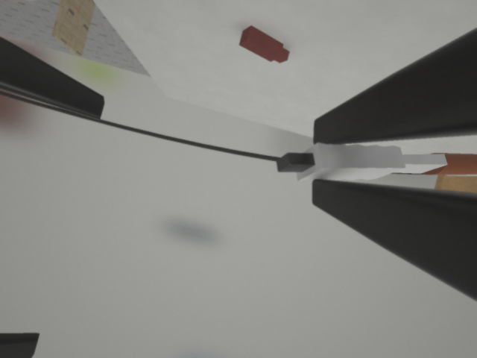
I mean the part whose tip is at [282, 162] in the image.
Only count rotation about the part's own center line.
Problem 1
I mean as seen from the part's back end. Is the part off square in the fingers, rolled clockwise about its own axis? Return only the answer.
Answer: Yes
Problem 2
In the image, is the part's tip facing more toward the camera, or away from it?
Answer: Toward
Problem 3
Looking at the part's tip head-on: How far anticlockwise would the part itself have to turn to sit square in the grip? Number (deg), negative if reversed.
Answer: -19
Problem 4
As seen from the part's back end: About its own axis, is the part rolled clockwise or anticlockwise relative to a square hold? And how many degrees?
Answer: 19° clockwise
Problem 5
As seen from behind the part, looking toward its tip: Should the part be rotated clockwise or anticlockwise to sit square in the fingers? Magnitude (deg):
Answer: 19° anticlockwise
